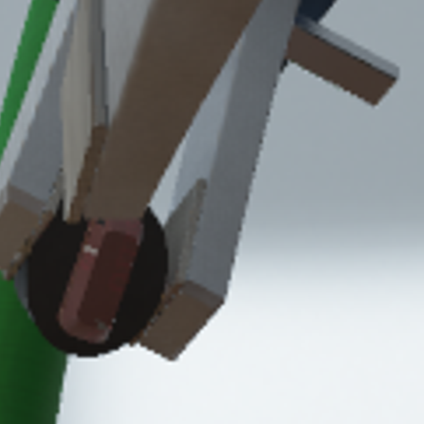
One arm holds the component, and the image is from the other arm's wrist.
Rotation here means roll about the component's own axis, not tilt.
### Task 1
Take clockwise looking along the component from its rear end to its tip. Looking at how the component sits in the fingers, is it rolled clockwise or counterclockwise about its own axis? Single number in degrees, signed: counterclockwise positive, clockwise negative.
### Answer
-9.4
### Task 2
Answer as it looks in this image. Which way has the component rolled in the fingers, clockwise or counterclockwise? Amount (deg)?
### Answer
Counterclockwise, 9.4°
